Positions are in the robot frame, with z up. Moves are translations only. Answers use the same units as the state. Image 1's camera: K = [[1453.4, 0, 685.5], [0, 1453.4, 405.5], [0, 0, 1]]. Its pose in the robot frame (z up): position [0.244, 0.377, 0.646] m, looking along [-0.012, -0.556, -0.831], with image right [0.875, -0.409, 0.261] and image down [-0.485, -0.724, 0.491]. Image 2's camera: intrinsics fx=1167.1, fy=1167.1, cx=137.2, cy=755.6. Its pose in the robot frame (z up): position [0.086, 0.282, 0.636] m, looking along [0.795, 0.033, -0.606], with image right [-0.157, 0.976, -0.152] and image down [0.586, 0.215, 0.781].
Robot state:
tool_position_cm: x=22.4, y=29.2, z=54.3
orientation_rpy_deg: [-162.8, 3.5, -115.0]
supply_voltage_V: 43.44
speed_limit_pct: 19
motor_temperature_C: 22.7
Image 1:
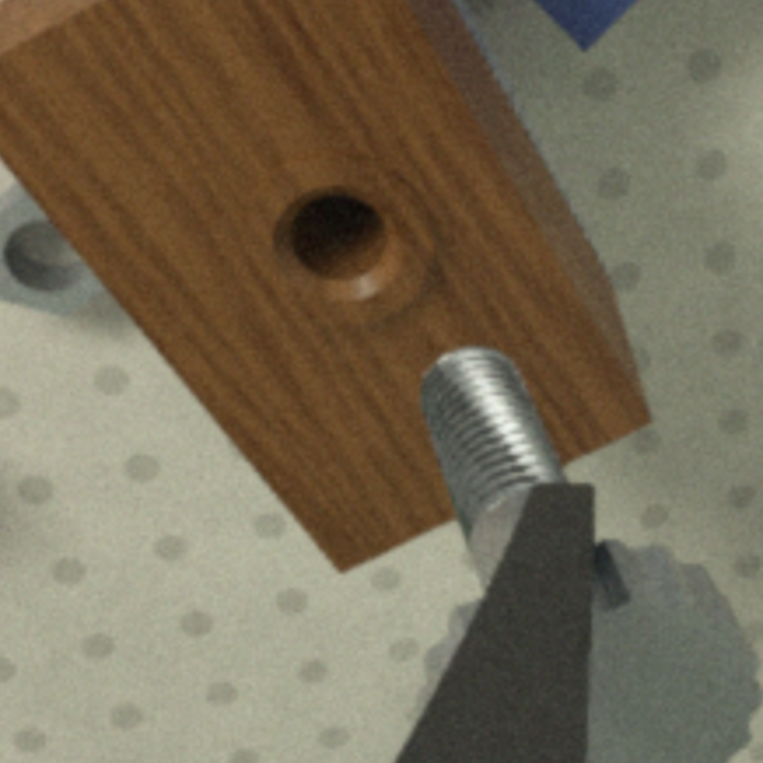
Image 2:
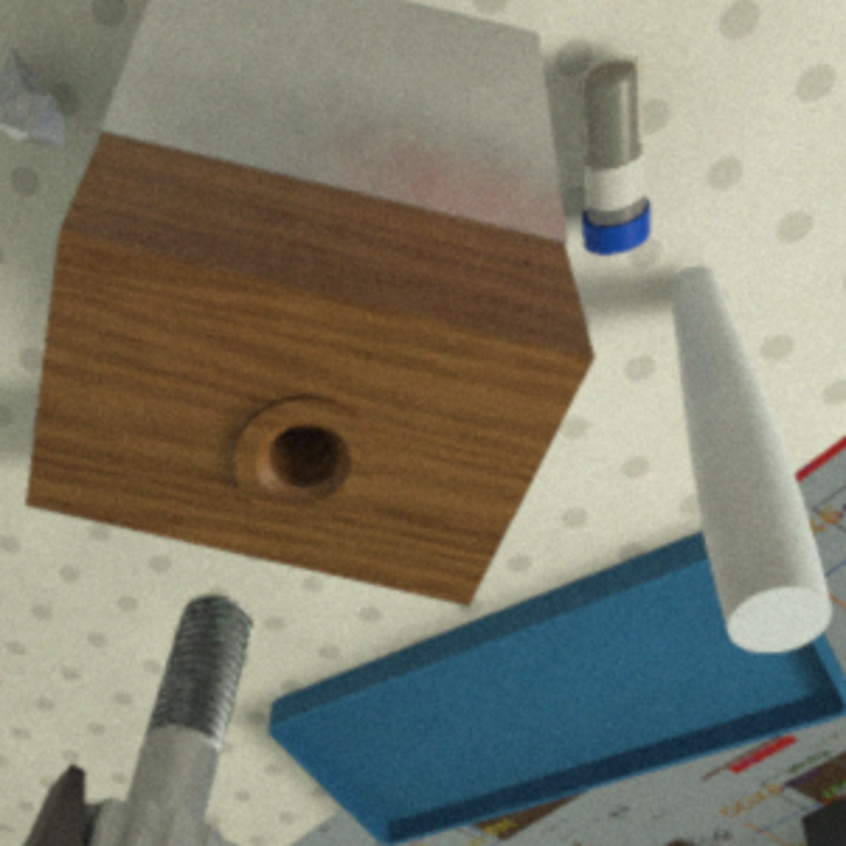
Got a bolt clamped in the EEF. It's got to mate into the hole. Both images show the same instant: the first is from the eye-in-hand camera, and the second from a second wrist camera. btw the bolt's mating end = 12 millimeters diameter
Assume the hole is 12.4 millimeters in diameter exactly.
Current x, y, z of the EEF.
x=22.4, y=29.2, z=54.3
